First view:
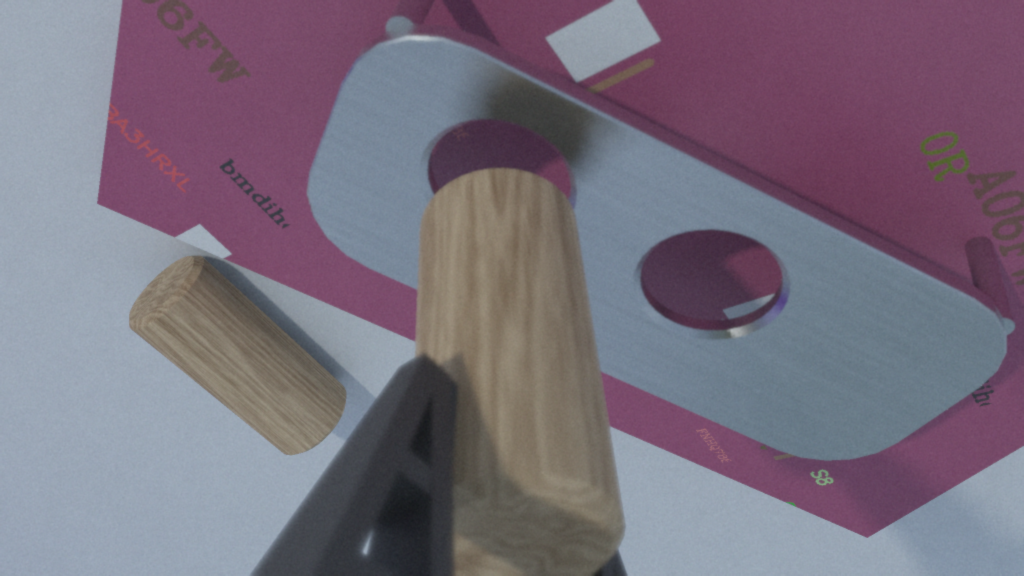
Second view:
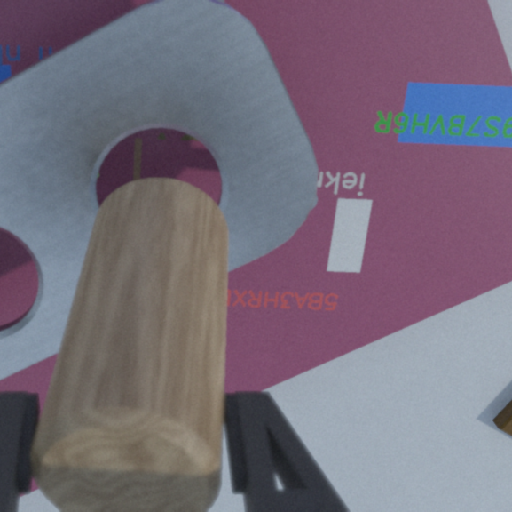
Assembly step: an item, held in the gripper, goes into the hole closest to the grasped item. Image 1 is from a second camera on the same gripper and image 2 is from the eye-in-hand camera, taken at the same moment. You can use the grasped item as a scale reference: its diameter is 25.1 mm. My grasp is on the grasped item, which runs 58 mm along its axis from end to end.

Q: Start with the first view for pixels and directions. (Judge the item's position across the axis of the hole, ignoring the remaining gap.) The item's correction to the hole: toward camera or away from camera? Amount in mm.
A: Away from camera, 2.8 mm.

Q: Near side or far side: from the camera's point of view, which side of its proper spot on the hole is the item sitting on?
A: Near side

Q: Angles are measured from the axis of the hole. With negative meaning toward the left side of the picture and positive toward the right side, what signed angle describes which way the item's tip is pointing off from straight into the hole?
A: -13°

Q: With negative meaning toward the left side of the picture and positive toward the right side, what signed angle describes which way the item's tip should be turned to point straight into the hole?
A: +13°

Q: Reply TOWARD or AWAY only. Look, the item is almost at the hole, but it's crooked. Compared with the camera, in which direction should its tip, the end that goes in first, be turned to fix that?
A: TOWARD

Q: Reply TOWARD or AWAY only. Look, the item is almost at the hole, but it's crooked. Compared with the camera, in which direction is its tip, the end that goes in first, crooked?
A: AWAY

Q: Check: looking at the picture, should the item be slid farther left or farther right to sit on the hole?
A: Farther left

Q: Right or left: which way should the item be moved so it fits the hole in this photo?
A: left

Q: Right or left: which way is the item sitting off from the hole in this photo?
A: right
